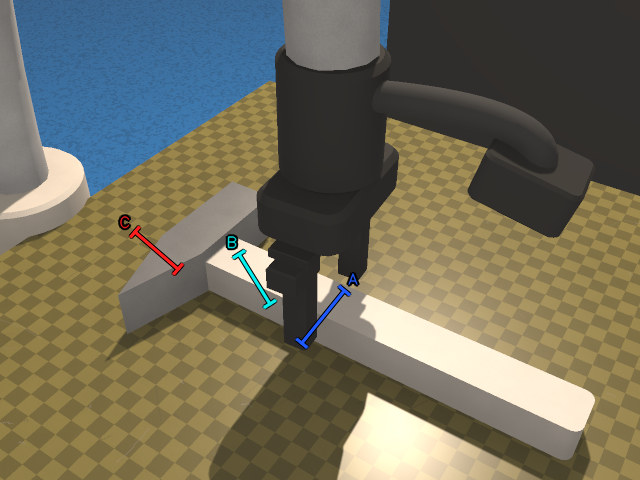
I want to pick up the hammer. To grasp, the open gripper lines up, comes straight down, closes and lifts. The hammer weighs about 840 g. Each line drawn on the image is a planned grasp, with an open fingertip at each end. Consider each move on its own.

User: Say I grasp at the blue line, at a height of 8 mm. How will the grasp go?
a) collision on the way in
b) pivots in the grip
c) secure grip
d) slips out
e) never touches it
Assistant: b

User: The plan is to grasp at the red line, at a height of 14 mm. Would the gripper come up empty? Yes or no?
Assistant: Yes
